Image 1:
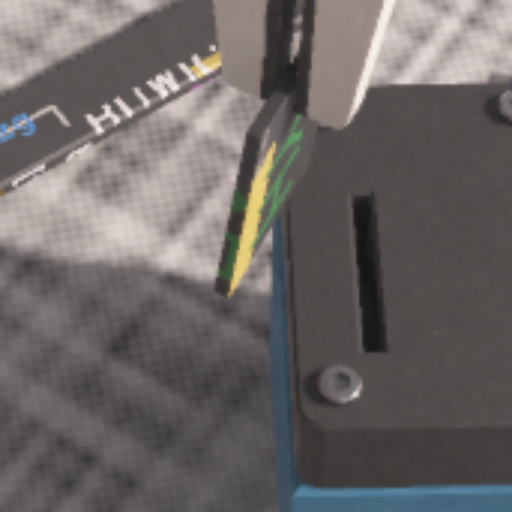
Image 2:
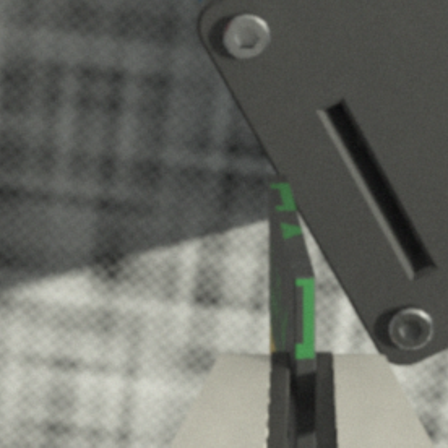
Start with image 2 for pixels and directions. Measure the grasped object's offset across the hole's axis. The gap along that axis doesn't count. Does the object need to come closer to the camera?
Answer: Yes.
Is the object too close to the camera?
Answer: No.
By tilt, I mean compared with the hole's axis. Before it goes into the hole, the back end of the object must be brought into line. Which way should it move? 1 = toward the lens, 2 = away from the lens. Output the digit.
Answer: 2
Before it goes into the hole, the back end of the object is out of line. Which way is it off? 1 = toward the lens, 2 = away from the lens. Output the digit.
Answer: 1
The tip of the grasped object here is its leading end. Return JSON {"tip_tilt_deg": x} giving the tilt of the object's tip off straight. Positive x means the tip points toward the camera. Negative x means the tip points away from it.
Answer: {"tip_tilt_deg": -3}
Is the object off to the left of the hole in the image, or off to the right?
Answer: It's off to the left.
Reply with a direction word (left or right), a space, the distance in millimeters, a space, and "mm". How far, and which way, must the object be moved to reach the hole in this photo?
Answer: right 12 mm
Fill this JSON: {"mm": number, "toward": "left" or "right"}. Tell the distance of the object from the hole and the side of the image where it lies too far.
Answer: {"mm": 12, "toward": "left"}
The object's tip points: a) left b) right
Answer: a
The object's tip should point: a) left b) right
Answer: b
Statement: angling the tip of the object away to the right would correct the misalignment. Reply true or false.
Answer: true
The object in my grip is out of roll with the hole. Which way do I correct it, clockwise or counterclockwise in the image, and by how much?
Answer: Counterclockwise, by 28°.
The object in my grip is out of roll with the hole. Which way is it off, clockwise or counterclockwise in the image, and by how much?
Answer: Clockwise, by 28°.
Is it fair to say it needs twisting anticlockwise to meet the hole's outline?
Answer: Yes
